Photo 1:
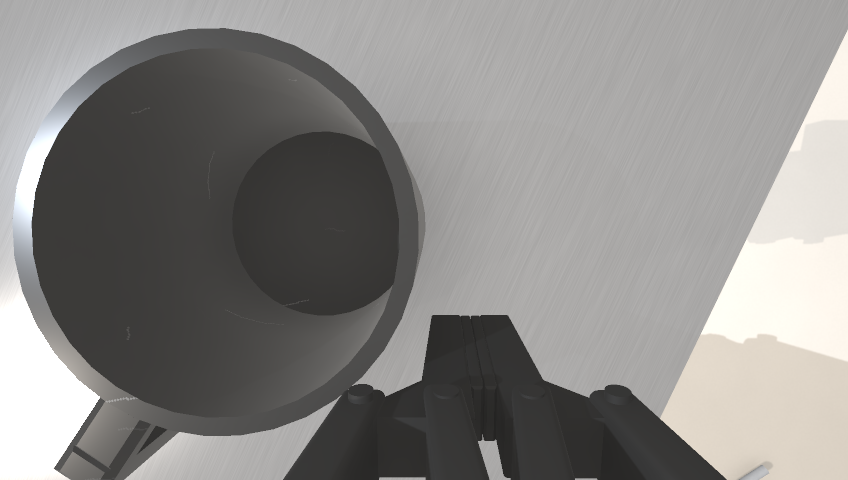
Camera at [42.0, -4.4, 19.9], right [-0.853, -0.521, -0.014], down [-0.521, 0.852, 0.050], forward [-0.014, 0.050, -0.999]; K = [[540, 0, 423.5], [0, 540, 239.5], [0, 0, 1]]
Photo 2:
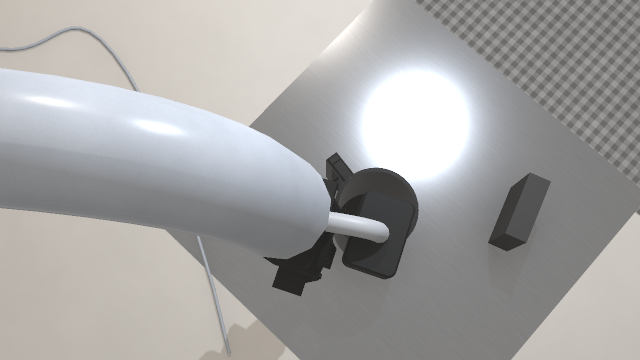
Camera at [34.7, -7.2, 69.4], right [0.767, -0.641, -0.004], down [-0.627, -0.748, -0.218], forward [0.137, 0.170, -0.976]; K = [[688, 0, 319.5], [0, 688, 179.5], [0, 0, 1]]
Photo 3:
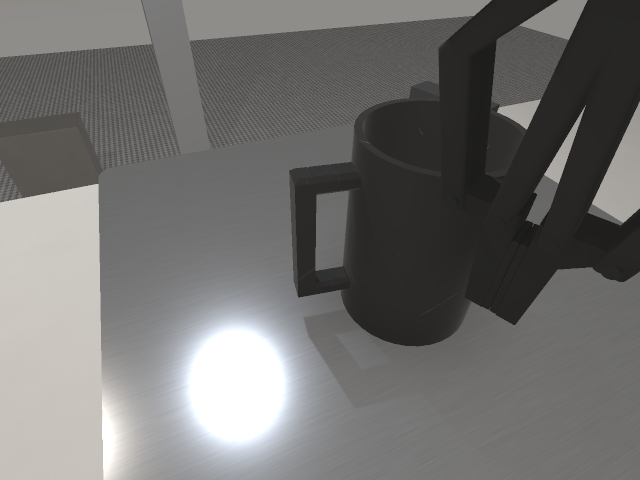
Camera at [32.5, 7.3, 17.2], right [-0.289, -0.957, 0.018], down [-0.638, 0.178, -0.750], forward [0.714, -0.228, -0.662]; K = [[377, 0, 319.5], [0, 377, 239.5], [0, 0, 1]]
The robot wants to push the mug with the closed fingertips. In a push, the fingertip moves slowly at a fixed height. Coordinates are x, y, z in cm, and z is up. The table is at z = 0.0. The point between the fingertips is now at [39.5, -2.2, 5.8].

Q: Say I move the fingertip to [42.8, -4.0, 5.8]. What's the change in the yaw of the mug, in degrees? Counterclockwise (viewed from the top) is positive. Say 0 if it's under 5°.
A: 23

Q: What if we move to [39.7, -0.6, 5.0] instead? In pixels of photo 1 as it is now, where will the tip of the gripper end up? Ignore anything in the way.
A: [431, 374]

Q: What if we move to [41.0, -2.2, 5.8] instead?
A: [420, 306]
